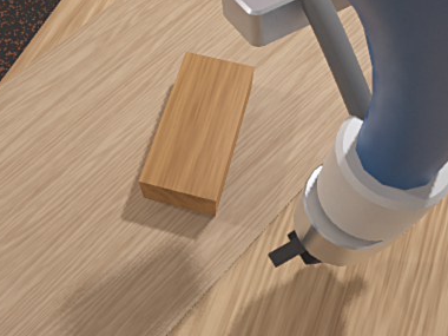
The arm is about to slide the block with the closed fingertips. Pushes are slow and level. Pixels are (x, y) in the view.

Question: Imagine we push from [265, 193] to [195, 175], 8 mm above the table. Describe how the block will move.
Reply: It slides, and turns clockwise by about 35° (seen from above).

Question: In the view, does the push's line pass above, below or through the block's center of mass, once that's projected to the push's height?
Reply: Below it

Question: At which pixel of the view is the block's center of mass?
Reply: [200, 130]

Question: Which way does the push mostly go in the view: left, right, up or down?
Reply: left
